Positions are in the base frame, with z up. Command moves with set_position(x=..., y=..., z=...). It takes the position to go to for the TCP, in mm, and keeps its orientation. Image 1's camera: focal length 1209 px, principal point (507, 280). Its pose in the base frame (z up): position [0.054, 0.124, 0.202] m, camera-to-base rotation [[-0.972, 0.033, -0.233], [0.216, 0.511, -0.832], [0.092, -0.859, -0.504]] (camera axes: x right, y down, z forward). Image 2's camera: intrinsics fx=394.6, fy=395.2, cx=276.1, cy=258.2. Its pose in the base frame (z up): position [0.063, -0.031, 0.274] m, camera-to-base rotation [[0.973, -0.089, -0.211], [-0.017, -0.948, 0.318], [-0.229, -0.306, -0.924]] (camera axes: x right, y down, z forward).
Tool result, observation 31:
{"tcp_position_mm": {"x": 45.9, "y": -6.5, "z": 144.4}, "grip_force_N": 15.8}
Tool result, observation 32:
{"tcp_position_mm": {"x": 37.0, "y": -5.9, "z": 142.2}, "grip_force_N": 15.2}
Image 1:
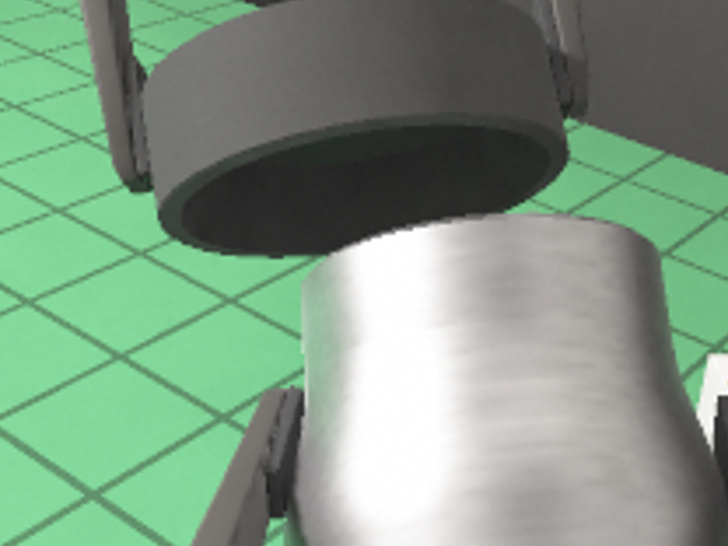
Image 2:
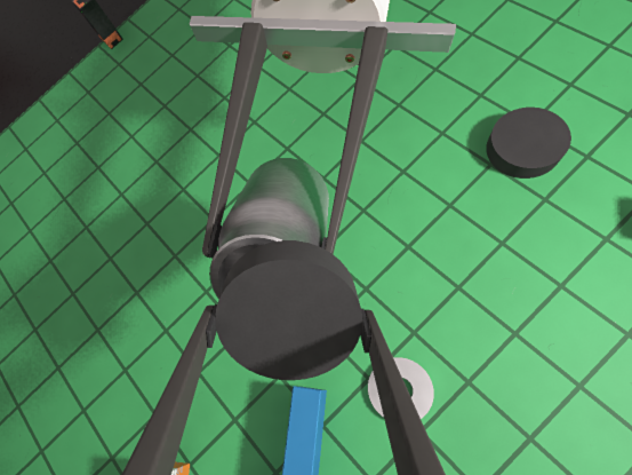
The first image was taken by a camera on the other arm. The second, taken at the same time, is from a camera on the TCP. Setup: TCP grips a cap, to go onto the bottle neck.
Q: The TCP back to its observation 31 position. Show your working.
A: Now at {"x": 37.0, "y": -5.9, "z": 142.2}
Move by {"x": 8.9, "y": -0.6, "z": 2.2}
x: 37.0 + 8.9 = 45.9
y: -5.9 - 0.6 = -6.5
z: 142.2 + 2.2 = 144.4
Final answer: set_position(x=45.9, y=-6.5, z=144.4)

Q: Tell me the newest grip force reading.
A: 15.2 N

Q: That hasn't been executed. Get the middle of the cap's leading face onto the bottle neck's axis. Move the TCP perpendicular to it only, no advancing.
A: set_position(x=25.2, y=-4.7, z=143.5)

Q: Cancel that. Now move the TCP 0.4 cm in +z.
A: set_position(x=37.0, y=-5.9, z=146.2)
